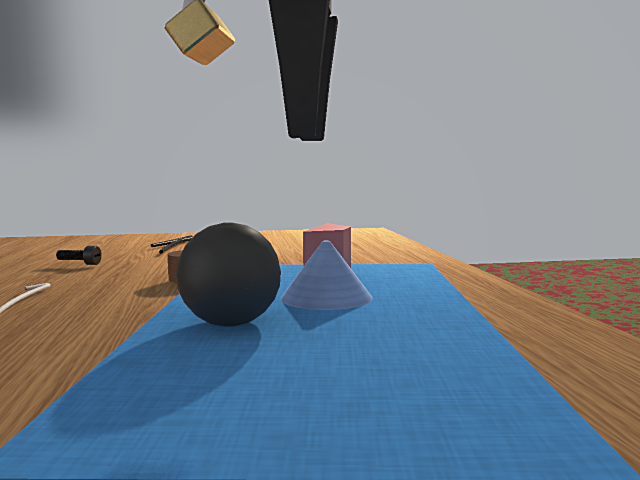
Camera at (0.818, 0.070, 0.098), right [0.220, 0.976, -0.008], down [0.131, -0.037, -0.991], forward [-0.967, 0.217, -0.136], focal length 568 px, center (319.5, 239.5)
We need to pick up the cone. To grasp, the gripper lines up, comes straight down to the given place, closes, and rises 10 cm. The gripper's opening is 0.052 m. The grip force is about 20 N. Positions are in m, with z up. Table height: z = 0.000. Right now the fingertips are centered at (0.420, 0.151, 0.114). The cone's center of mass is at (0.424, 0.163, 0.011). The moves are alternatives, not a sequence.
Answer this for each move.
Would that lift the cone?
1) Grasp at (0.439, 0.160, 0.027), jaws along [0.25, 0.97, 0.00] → No
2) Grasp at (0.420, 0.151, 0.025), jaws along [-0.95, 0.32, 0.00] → No
